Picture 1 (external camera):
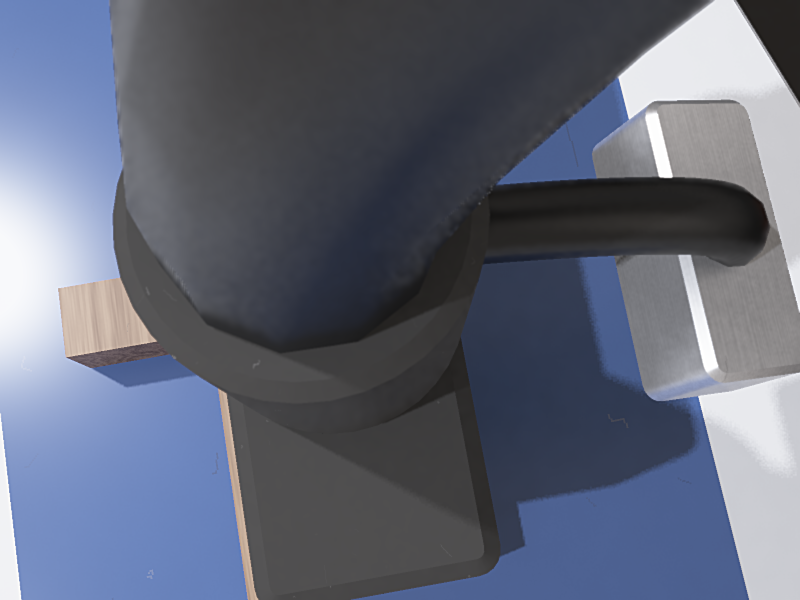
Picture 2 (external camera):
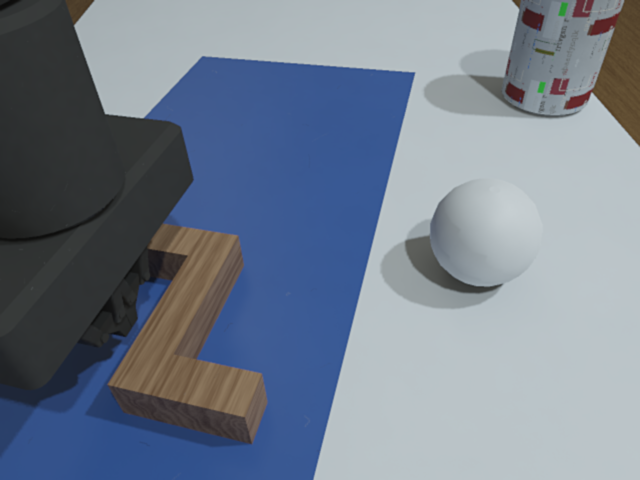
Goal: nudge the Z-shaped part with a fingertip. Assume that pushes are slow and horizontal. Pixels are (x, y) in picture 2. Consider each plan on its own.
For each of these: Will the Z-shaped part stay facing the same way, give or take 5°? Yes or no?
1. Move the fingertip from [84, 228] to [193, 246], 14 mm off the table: No
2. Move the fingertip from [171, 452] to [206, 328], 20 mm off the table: No
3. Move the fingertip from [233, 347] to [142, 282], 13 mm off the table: Yes
